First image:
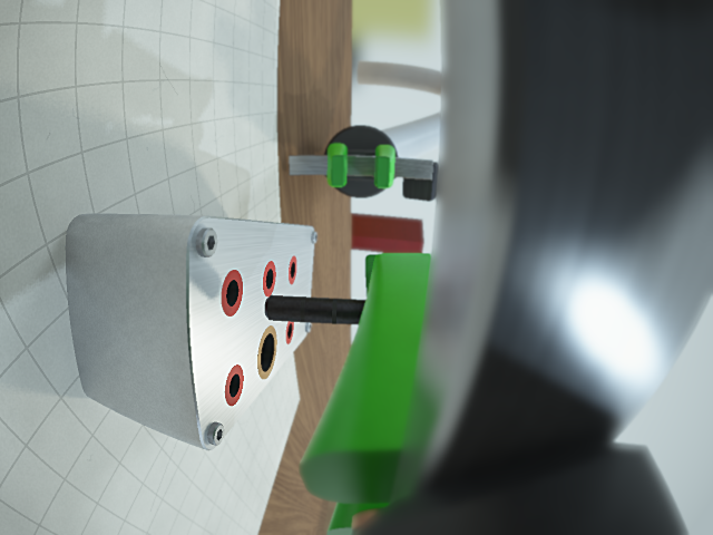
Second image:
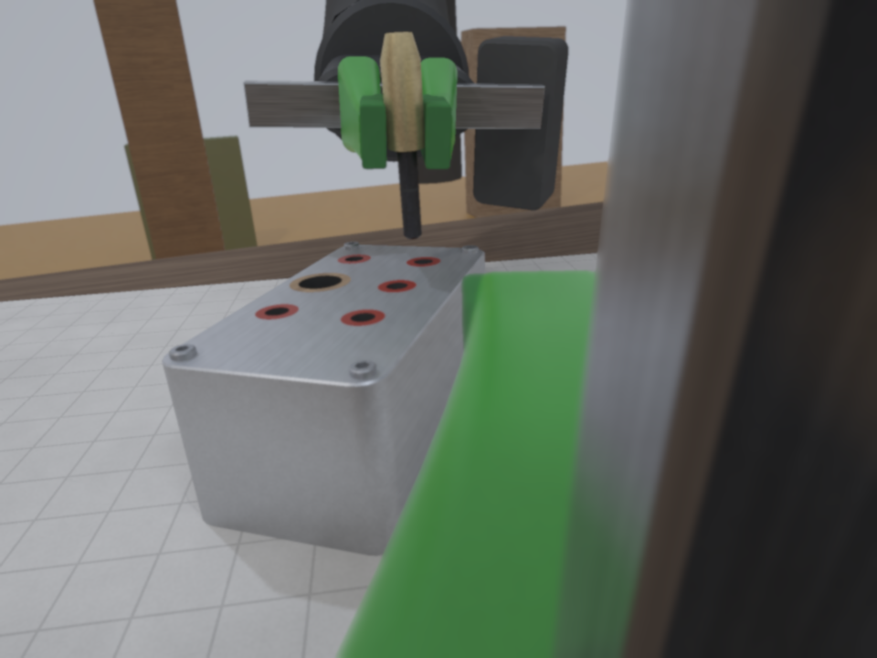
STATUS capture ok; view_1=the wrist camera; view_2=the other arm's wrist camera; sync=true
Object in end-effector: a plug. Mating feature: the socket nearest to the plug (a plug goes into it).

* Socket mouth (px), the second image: [423, 261]
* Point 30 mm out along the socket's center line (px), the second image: [418, 172]
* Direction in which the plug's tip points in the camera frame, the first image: [-1.00, -0.04, -0.03]
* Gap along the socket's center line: 9.0 mm
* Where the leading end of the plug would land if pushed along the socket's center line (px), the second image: [414, 262]
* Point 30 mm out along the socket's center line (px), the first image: [350, 308]
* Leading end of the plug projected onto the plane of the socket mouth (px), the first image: [234, 302]

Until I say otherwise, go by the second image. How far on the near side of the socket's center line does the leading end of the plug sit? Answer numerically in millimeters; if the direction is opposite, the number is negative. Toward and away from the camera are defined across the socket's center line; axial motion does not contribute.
0.3

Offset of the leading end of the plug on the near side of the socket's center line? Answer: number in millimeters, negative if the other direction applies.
0.3
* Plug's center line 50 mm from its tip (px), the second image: [401, 78]
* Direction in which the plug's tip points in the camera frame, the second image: [0.04, 0.86, 0.51]
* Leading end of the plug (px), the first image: [266, 307]
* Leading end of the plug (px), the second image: [412, 236]
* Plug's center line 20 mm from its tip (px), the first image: [347, 311]

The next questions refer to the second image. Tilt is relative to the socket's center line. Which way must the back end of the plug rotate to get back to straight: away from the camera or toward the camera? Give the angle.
Away from the camera, 8°

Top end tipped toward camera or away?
toward
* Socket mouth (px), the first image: [232, 293]
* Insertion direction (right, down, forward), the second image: [0.05, 0.92, 0.39]

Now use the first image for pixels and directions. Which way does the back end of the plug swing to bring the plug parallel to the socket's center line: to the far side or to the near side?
Near side

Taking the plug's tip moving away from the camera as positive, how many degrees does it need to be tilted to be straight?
6°
